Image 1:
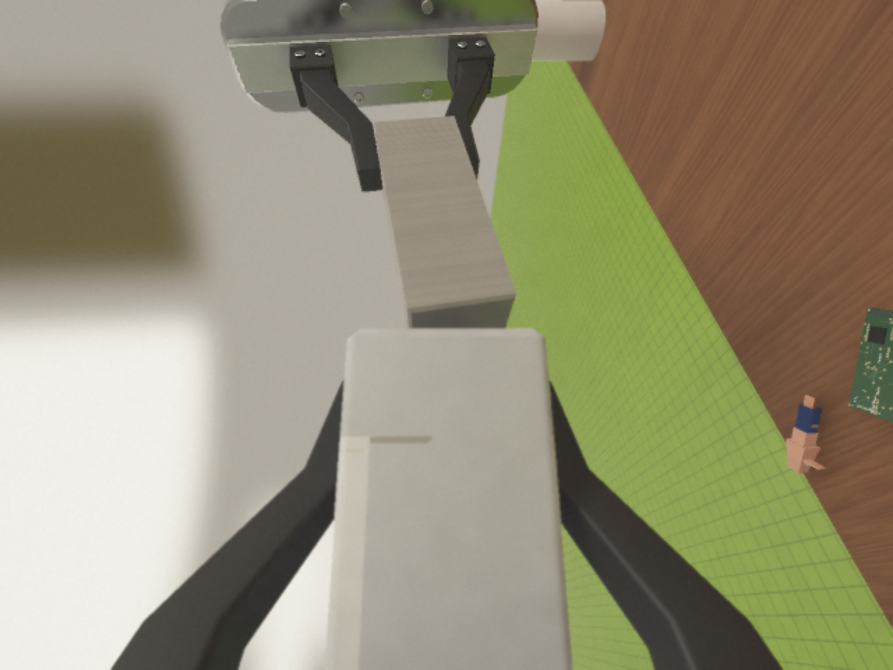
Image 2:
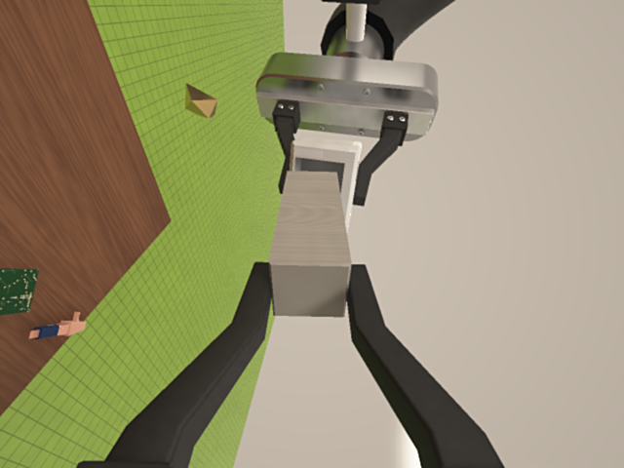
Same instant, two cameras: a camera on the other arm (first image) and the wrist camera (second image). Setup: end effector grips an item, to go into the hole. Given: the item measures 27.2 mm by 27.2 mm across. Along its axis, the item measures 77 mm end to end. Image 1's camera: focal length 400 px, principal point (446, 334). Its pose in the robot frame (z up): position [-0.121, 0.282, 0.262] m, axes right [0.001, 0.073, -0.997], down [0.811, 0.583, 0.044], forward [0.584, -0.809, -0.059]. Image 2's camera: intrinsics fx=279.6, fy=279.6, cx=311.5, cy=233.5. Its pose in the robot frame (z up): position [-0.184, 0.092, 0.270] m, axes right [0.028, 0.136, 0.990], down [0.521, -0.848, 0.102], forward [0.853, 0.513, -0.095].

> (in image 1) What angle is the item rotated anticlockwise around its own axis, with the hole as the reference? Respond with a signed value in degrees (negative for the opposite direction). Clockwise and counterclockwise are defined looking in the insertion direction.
+3.2
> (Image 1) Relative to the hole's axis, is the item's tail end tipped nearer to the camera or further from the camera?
further
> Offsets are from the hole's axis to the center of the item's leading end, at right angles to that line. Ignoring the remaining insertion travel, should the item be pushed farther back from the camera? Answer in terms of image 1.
No.
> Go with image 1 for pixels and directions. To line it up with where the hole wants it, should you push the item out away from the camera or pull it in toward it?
Pull in
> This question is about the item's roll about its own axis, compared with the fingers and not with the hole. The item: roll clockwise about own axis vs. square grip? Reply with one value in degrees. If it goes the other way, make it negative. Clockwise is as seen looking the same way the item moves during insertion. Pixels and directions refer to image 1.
0.0
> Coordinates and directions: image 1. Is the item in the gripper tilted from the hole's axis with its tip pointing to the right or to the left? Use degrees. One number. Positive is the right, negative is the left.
+11.2
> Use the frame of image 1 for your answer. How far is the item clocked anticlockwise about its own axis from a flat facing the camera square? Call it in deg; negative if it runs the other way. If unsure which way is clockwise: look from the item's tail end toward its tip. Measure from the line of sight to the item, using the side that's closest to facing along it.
+10.8
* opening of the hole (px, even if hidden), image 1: (453, 353)
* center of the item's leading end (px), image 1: (459, 332)
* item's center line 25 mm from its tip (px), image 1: (442, 262)
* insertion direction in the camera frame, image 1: [0.01, 0.96, -0.29]
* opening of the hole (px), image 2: (317, 185)
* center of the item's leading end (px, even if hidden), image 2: (311, 193)
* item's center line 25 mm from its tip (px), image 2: (311, 215)
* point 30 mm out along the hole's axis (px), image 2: (307, 196)
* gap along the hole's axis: 0.68 cm
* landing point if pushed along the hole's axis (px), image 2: (313, 190)
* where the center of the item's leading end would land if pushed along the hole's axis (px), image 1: (460, 357)
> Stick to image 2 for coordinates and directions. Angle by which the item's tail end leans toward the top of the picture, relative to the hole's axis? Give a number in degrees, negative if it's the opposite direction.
-13.9
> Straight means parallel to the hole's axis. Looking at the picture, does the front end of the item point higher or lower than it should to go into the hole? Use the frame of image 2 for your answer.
higher
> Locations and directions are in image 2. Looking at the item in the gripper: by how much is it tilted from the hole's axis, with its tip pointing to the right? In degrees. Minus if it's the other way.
-9.4
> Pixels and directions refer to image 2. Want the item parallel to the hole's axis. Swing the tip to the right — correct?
yes
